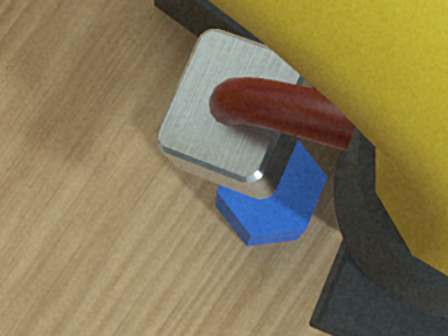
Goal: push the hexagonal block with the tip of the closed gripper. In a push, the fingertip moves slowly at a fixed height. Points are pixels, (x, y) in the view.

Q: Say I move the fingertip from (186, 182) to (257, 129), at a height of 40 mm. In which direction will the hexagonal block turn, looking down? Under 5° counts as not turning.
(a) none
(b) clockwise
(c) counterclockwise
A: b
